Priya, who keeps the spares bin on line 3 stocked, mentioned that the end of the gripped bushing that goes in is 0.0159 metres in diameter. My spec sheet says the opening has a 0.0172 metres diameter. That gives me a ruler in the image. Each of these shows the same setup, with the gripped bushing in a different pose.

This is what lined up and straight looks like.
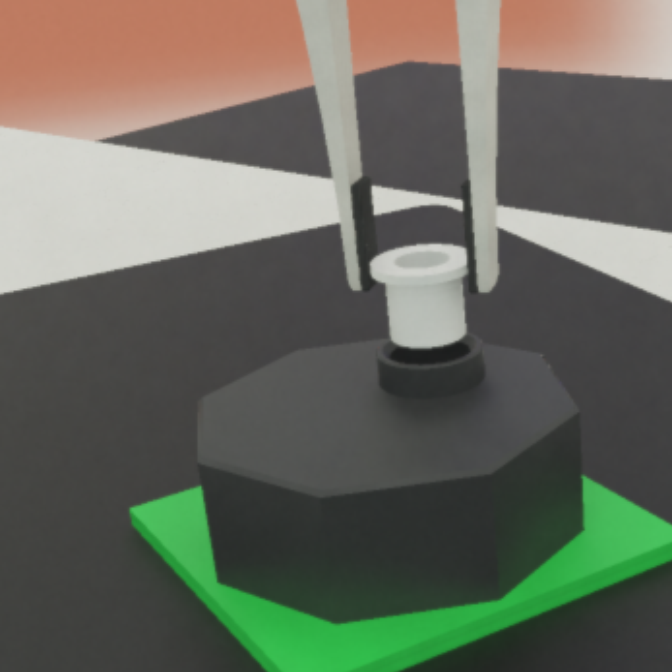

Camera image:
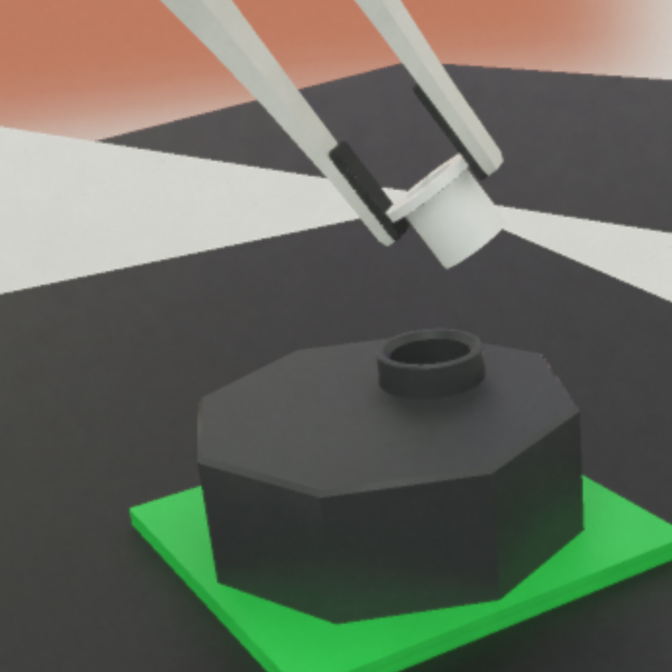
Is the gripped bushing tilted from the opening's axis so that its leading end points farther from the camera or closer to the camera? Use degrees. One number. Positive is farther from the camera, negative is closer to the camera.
-8

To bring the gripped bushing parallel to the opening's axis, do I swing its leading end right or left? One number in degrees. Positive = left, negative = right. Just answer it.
33

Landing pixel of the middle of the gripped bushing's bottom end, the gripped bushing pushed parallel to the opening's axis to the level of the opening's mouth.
(481, 337)

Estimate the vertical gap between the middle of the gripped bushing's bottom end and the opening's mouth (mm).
20.5

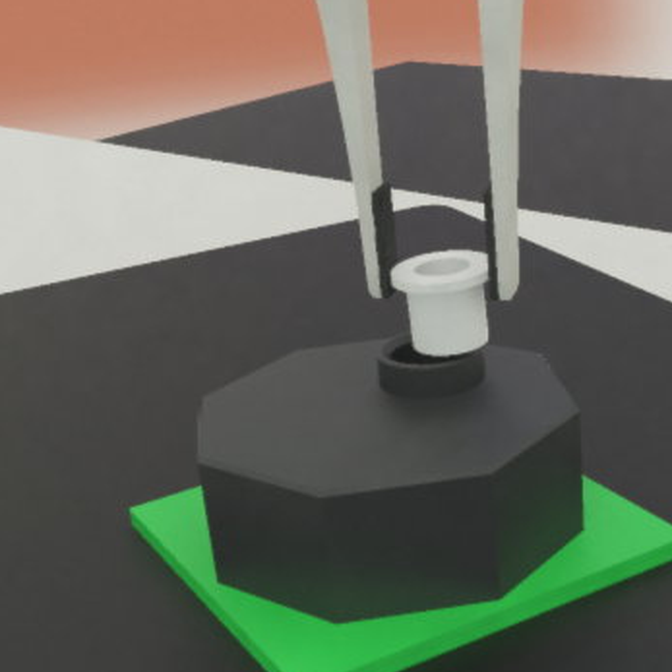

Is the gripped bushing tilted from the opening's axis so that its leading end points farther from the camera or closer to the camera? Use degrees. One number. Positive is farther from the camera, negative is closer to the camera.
0

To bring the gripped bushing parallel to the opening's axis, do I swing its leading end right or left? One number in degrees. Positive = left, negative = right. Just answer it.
2

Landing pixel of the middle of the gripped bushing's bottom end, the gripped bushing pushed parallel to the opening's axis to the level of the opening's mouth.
(451, 347)

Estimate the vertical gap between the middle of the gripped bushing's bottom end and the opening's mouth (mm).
1.4

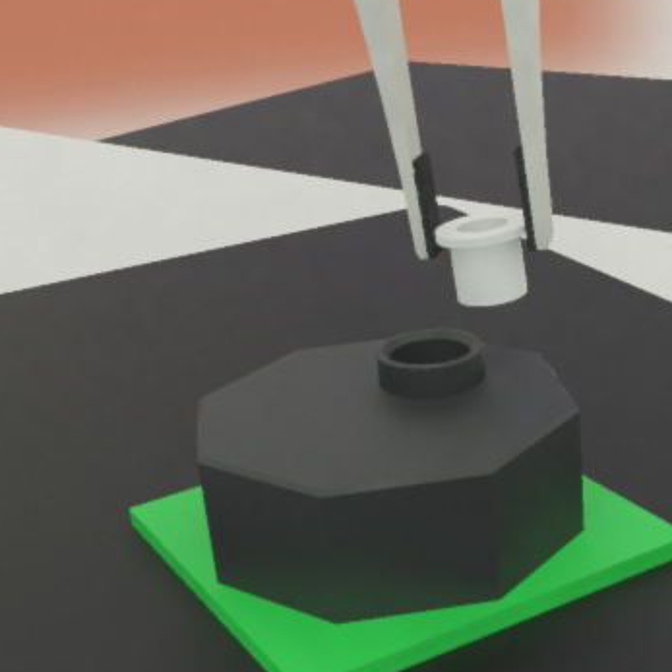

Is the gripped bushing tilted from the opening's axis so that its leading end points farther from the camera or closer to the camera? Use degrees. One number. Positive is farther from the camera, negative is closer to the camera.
-2

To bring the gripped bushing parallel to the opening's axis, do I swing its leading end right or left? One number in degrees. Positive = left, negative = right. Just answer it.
5

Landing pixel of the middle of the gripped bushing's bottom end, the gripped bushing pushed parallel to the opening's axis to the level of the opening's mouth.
(493, 302)

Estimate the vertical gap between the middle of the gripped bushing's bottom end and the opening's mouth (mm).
2.0

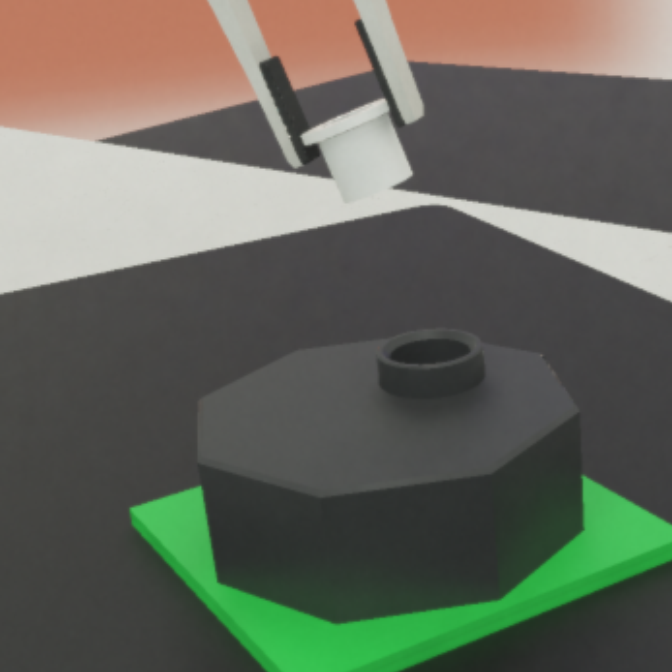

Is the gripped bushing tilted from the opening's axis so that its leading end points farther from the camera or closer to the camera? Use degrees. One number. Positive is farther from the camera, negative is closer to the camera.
-7

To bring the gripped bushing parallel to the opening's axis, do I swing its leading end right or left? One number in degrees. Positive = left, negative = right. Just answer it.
17

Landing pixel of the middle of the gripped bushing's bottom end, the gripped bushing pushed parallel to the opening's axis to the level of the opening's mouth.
(391, 325)

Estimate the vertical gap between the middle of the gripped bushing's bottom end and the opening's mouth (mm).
31.1

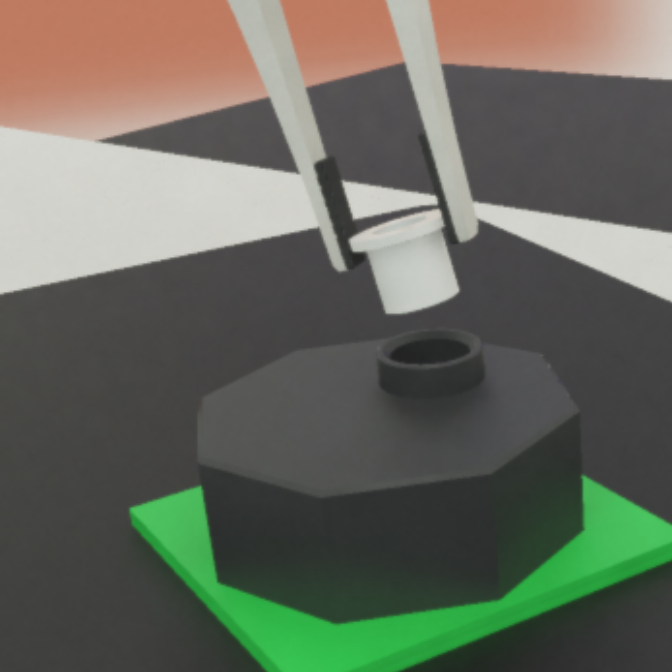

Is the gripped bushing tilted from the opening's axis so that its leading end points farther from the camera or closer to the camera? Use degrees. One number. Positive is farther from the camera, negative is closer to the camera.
-8

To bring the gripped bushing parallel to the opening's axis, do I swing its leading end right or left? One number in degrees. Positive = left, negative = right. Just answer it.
12

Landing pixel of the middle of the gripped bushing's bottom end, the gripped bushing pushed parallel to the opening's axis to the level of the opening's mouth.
(426, 350)

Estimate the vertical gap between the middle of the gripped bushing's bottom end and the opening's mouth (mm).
11.0
